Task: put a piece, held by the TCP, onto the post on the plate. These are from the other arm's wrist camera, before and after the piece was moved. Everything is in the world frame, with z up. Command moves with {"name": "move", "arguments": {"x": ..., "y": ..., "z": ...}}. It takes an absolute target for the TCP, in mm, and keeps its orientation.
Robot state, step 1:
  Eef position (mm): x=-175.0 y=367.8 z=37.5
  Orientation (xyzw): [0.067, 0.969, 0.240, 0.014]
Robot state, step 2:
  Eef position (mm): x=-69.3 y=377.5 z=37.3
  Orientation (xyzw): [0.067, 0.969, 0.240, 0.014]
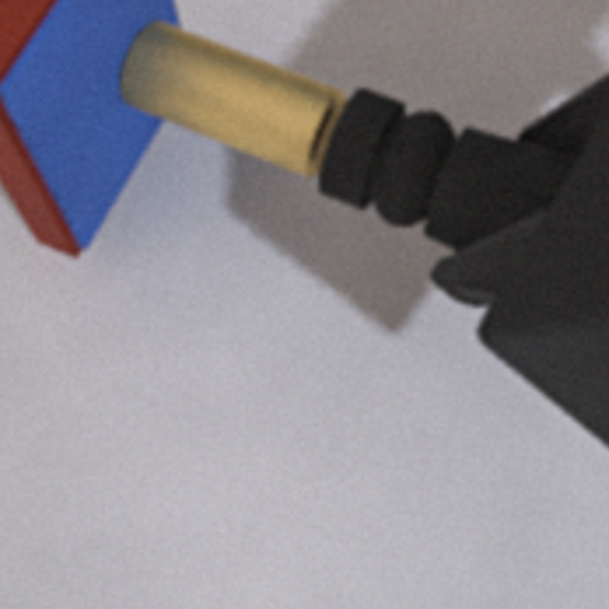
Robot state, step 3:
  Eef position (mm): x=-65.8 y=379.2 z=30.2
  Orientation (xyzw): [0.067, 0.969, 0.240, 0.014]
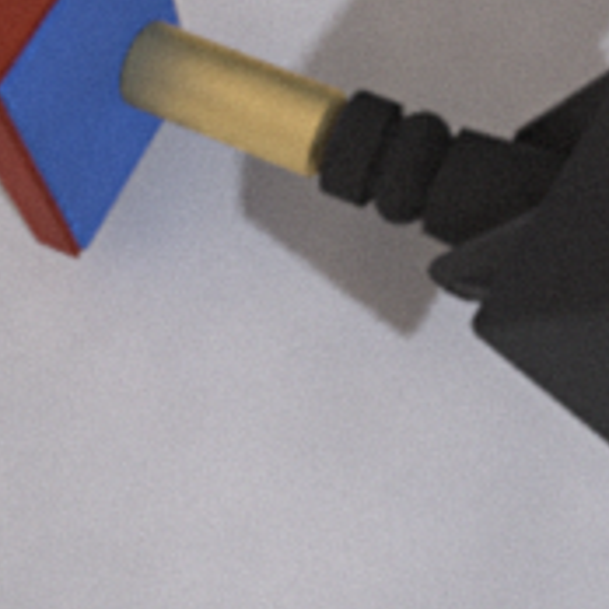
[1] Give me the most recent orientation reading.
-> [0.067, 0.969, 0.240, 0.014]
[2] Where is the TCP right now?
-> x=-65.8 y=379.2 z=30.2
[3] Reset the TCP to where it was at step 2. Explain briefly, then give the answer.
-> Now at x=-65.8 y=379.2 z=30.2
Move by x=-3.5 y=-1.7 z=7.1
x: -65.8 - 3.5 = -69.3
y: 379.2 - 1.7 = 377.5
z: 30.2 + 7.1 = 37.3
Answer: {"name": "move", "arguments": {"x": -69.3, "y": 377.5, "z": 37.3}}
